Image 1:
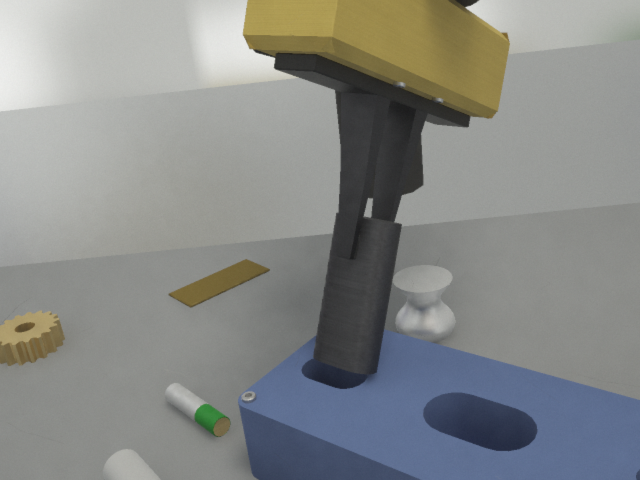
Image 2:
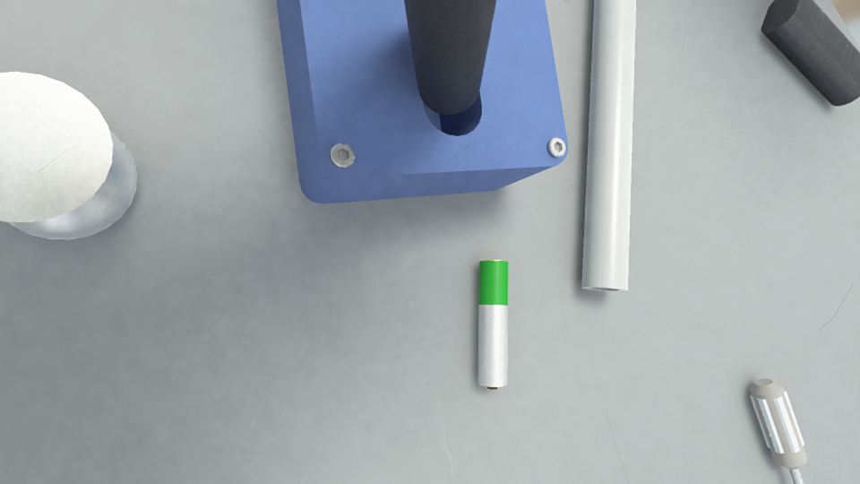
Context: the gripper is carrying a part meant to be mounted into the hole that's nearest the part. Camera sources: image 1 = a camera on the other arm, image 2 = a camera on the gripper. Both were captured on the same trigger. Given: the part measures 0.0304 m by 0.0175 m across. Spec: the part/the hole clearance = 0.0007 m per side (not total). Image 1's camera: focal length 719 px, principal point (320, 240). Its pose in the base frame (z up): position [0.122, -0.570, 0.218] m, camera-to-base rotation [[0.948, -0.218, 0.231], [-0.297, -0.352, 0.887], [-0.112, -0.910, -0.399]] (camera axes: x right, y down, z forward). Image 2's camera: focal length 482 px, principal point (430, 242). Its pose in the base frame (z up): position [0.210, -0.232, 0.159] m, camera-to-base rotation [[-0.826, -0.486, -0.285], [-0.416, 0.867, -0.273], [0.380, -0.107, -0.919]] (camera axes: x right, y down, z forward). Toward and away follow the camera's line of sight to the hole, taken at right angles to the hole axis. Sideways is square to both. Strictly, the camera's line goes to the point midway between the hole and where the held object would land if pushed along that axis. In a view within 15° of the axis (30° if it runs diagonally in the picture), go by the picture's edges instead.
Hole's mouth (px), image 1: (334, 371)
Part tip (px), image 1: (344, 363)
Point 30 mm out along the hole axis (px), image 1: (326, 312)
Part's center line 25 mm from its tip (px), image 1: (353, 307)
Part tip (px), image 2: (445, 62)
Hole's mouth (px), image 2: (450, 82)
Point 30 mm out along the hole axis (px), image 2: (504, 29)
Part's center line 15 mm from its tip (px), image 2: (445, 35)
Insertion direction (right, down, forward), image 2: [-0.38, 0.11, 0.92]
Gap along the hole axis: 3.9 mm
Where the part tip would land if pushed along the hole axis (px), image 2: (439, 68)
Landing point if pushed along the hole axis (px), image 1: (345, 371)

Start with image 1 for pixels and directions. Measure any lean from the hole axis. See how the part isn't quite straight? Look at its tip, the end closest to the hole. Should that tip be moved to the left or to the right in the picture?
Right

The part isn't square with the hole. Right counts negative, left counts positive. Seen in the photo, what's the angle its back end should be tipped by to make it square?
16°

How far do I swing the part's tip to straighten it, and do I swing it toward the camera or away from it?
18°, away from the camera

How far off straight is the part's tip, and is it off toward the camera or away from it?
18°, toward the camera

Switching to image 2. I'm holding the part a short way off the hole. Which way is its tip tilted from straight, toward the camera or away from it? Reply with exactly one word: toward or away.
away

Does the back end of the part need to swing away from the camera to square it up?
Yes

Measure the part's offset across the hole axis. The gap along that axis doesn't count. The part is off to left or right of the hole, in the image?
Left
